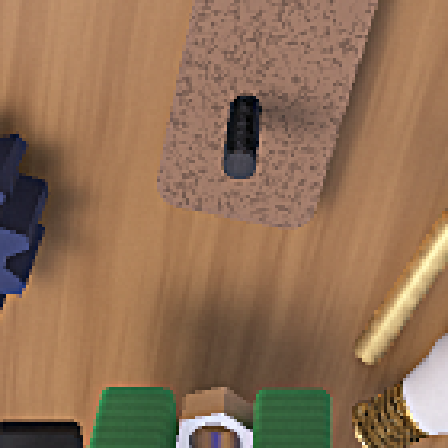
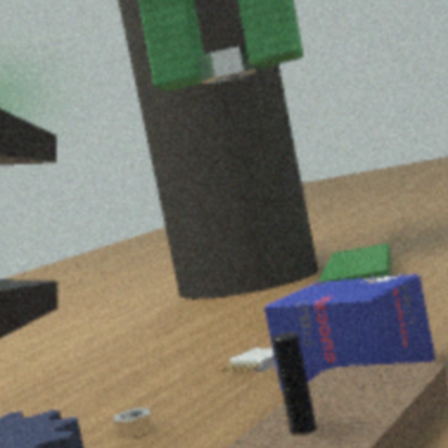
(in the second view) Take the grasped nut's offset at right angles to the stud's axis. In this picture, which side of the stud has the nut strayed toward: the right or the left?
It has strayed toward the left.

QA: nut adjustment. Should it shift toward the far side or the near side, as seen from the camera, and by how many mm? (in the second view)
Far side, 4.7 mm
